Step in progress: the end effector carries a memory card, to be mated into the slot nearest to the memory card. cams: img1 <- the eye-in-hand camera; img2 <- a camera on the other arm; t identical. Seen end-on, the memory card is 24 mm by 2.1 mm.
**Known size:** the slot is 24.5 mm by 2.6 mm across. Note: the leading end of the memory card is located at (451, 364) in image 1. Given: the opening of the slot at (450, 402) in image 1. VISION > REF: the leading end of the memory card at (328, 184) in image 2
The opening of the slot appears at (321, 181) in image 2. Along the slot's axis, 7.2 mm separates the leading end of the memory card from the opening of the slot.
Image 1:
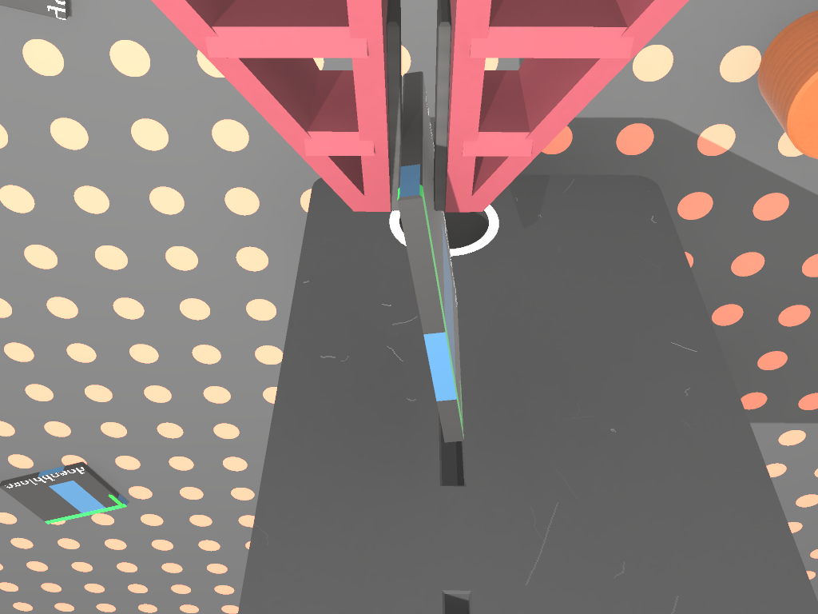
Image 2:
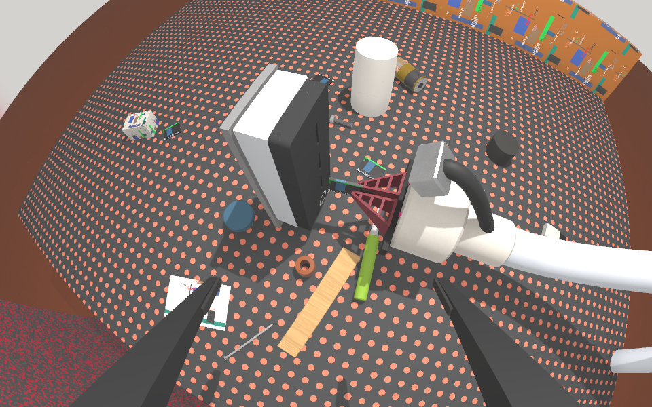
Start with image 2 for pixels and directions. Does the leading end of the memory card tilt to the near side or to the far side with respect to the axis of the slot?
near side
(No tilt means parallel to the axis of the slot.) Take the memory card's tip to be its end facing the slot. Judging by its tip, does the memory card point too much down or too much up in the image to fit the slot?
down
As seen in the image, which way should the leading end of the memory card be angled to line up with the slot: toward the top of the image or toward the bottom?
top
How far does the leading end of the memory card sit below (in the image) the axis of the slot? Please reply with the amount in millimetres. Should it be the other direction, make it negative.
0
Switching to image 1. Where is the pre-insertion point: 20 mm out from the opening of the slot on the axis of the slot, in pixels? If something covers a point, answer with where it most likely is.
(456, 285)
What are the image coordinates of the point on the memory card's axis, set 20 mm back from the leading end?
(428, 230)
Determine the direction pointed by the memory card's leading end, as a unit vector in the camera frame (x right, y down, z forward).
[0.15, 0.74, 0.65]
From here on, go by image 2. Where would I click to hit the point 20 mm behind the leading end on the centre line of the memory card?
(348, 188)
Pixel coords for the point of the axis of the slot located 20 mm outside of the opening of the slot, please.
(340, 188)
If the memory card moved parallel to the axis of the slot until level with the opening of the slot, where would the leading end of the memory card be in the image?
(321, 181)
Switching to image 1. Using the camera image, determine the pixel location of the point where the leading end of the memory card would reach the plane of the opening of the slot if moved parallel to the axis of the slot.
(449, 402)
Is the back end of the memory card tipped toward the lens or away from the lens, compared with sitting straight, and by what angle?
Away from the lens, 2°
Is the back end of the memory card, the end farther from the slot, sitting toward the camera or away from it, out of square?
Away from it
